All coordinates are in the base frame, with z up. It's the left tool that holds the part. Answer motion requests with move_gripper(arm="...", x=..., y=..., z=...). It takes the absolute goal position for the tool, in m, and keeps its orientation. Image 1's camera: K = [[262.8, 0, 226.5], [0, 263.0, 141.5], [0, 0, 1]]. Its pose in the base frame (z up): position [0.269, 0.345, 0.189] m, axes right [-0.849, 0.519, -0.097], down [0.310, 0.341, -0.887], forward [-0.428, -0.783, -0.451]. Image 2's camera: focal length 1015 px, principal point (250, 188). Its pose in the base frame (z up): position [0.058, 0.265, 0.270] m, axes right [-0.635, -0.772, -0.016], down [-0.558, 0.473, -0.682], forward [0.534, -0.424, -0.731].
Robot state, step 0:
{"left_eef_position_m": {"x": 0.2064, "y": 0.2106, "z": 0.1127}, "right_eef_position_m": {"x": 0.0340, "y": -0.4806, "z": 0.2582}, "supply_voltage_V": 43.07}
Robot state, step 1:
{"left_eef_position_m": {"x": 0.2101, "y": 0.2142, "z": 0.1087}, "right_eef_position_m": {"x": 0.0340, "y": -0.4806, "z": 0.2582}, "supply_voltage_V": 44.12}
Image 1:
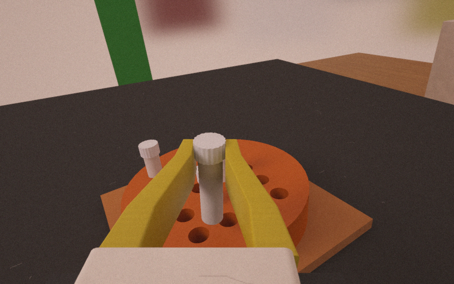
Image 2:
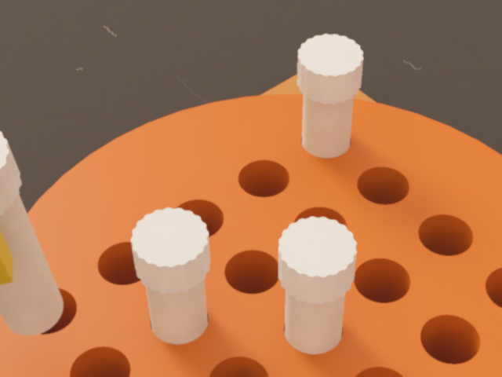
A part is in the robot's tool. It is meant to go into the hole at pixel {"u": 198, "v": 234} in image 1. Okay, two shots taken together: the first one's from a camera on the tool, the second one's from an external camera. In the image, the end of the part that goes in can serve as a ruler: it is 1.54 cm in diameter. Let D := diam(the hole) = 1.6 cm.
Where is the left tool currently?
{"x": 0.2101, "y": 0.2142, "z": 0.1087}
